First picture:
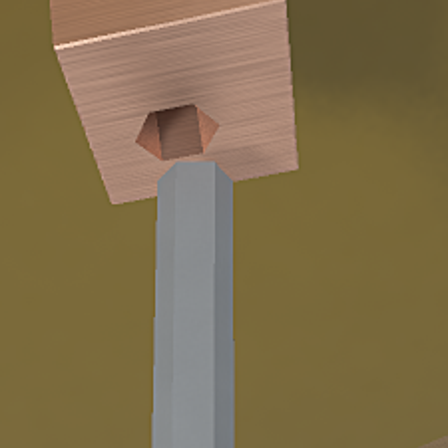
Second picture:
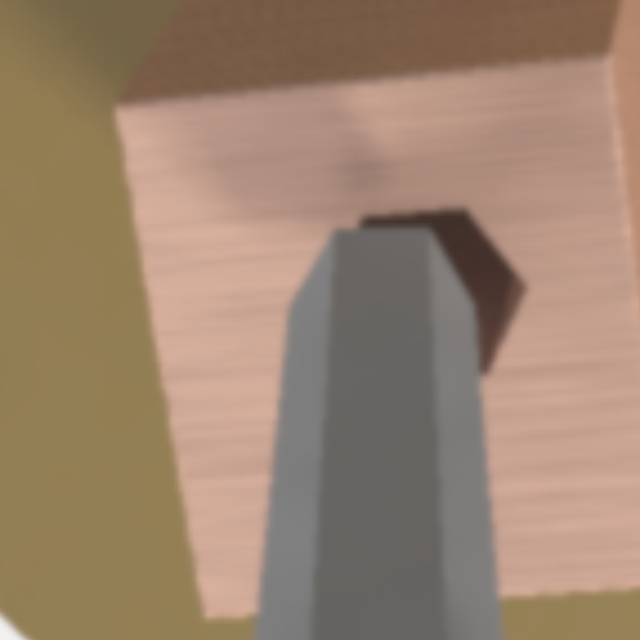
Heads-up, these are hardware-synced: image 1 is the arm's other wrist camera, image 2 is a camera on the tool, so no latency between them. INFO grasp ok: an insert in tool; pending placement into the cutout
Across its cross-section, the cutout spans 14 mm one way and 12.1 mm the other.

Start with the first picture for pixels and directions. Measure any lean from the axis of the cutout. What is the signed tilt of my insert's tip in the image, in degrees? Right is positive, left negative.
7°
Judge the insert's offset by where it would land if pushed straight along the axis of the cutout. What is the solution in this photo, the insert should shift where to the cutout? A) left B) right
A
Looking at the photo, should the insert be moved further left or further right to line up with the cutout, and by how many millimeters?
Further left, 1.8 mm
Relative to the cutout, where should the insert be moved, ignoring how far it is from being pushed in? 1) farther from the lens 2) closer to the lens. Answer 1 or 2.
2
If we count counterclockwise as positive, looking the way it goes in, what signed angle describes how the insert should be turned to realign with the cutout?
8°
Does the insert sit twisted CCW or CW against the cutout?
It sits twisted 8° CW.
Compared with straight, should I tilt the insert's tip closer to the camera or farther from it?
Farther from the camera.
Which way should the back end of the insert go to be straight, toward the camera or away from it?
Toward the camera, by 4°.
